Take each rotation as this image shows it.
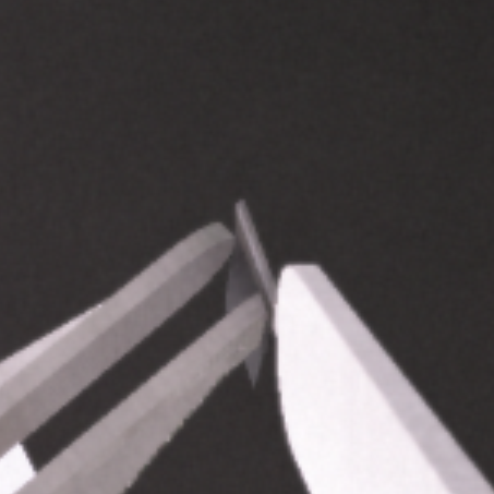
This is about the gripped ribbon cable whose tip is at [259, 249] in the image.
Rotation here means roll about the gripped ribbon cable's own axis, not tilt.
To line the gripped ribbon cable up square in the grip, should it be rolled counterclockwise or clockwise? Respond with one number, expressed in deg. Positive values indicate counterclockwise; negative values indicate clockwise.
22
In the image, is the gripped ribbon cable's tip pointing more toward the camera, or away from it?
toward
